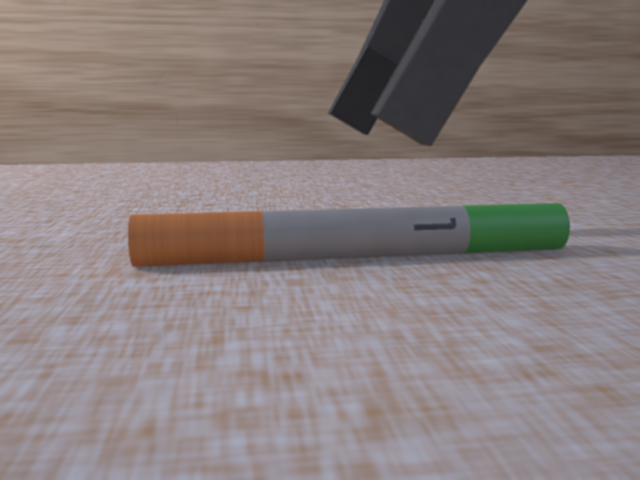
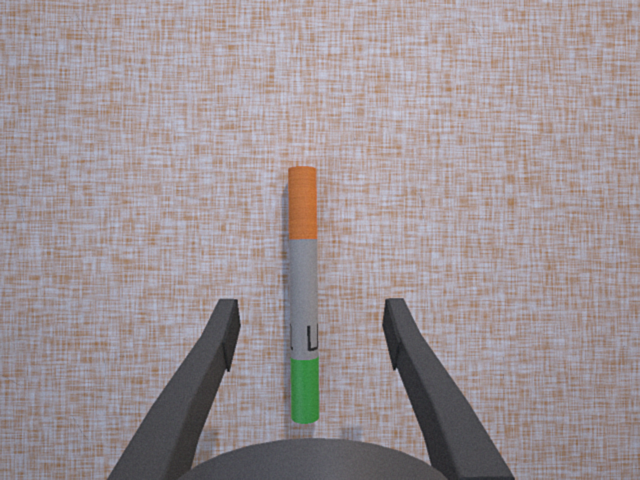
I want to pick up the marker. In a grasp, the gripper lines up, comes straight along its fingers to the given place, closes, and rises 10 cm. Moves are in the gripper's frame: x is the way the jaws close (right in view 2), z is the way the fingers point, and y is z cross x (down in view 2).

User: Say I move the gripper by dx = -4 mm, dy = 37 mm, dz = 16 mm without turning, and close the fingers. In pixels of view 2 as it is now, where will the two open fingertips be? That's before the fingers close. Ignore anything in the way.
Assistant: (243, 344) and (365, 343)

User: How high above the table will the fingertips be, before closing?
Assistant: 10 mm

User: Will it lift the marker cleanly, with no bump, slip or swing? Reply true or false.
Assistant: true

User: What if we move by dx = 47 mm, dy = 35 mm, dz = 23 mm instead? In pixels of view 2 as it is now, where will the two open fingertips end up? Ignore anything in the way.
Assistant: (335, 332) and (452, 332)

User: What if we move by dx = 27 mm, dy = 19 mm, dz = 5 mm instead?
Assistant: (298, 335) and (431, 334)

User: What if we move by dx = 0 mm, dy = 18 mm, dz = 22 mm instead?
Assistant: (249, 311) and (373, 311)

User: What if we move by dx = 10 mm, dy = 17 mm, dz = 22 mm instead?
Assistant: (267, 309) and (391, 309)

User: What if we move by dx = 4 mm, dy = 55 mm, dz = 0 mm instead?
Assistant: (257, 391) and (381, 389)

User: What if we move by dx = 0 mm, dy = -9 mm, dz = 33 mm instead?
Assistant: (248, 259) and (374, 259)
